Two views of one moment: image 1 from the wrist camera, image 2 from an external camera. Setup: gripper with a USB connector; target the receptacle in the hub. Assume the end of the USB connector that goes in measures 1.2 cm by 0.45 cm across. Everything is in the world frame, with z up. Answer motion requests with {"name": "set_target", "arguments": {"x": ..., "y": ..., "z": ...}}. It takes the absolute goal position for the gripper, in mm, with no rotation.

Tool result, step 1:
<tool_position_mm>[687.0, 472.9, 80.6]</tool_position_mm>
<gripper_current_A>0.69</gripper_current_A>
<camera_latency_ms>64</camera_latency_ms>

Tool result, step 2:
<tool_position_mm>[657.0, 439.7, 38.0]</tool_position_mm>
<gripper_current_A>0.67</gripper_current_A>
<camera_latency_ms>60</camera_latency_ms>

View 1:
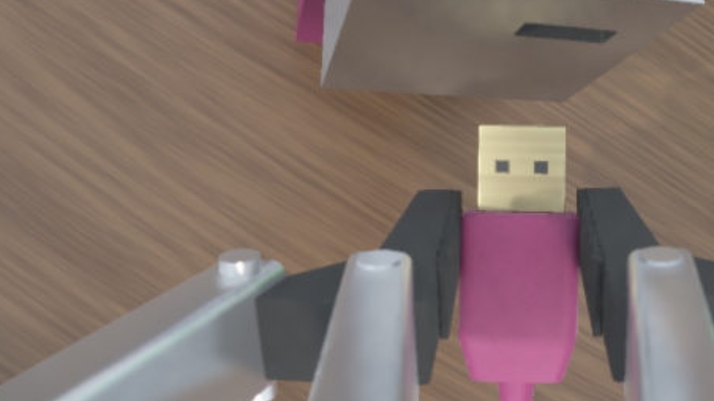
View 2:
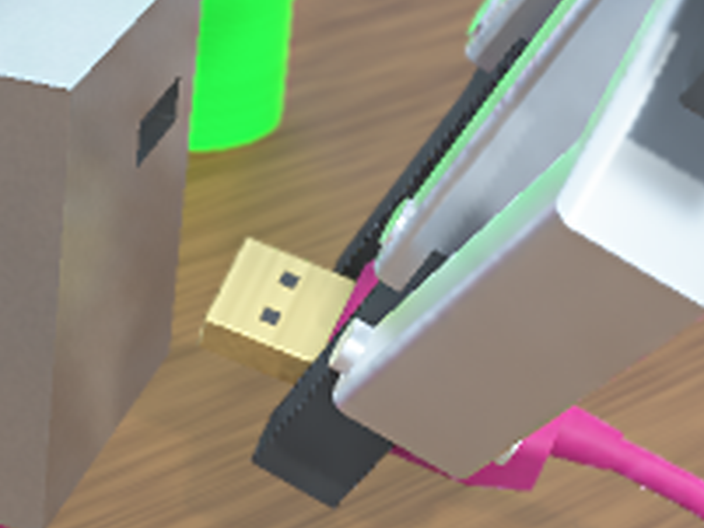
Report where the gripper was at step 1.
[687.0, 472.9, 80.6]
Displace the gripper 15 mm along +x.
{"name": "set_target", "arguments": {"x": 672.0, "y": 439.7, "z": 38.0}}
